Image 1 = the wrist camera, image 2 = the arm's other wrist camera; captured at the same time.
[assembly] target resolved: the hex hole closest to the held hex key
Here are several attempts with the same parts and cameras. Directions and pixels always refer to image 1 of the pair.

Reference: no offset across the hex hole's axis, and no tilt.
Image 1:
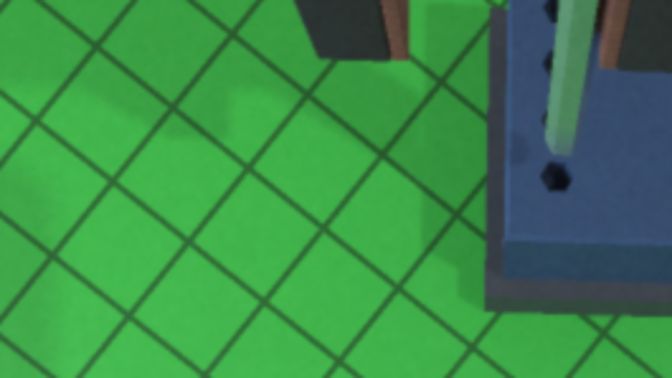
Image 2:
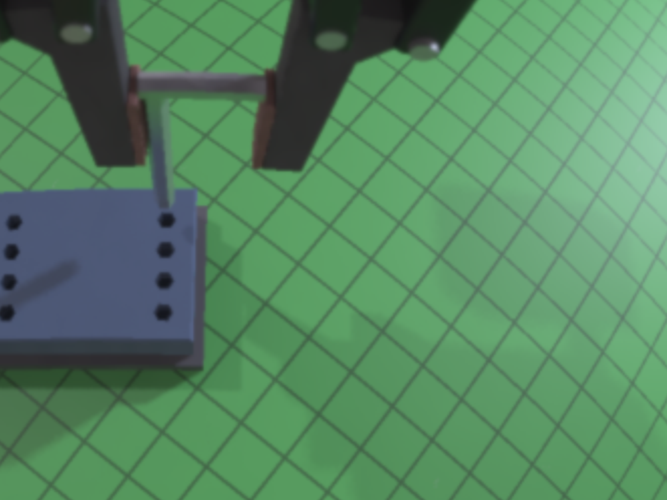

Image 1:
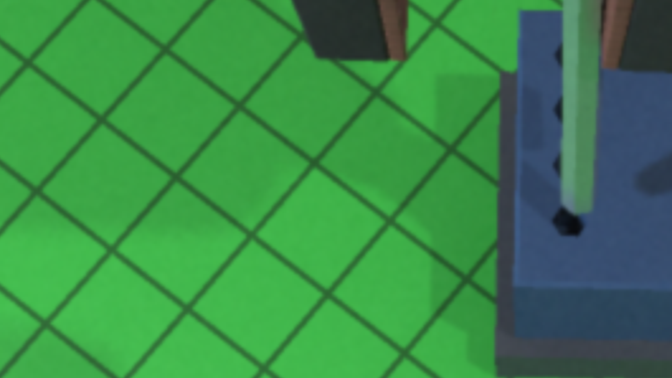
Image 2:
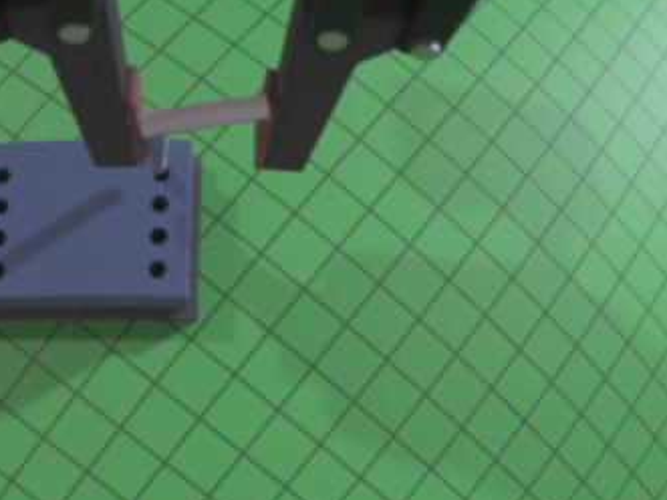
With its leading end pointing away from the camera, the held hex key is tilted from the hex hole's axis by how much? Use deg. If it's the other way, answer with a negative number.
-10
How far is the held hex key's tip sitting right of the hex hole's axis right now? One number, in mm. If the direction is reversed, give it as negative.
1
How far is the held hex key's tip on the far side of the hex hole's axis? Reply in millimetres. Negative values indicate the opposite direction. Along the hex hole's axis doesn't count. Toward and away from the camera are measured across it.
0
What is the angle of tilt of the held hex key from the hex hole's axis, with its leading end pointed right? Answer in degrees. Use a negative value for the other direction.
3
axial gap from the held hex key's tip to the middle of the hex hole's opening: 7 mm
